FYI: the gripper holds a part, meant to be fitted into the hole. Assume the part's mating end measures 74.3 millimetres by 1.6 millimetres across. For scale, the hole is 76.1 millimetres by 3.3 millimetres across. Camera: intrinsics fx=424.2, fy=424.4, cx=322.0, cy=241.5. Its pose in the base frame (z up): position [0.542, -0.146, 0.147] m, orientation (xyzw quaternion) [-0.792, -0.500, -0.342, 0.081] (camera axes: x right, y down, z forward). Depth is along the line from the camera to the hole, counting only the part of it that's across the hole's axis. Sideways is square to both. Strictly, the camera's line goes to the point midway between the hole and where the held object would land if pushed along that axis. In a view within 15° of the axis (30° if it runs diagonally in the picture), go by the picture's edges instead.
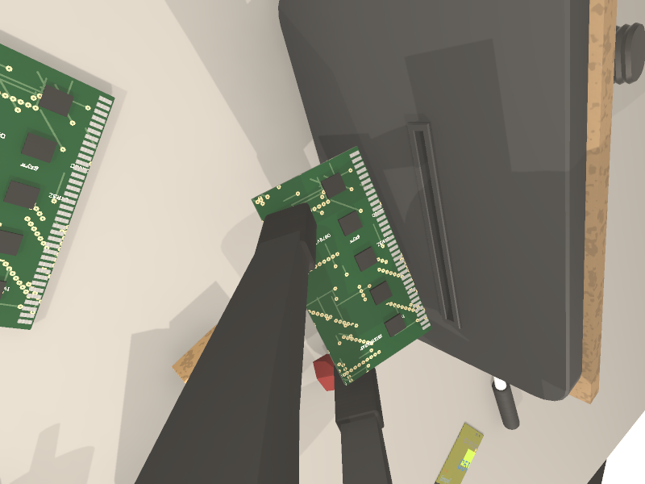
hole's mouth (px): (435, 237)
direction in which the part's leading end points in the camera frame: [0.85, -0.47, 0.24]
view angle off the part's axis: 68°
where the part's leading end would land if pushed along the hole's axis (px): (411, 231)

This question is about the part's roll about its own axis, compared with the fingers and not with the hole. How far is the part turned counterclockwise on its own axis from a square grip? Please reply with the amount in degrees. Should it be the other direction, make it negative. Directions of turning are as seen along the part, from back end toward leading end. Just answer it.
11

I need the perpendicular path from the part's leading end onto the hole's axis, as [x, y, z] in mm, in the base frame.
[-0.1, 0.0, 10.7]

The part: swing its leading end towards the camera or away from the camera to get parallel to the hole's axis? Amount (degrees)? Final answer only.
13° away

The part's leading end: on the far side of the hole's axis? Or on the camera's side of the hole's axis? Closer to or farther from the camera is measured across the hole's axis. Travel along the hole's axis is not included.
far side

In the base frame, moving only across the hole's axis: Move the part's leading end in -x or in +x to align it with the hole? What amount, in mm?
0 mm

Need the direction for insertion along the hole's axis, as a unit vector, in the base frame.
[0.00, 1.00, 0.00]

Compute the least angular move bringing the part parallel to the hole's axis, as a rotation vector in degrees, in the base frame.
[-14, 0, -4]

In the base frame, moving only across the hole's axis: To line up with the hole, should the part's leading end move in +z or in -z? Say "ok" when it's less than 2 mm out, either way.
+z

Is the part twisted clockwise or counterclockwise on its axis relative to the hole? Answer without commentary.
counterclockwise

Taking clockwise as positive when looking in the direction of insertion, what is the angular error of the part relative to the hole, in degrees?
-13°

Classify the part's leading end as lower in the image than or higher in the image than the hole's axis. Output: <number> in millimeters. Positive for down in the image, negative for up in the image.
-7

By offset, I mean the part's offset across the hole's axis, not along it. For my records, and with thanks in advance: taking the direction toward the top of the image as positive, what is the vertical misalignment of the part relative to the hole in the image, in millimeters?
+7 mm
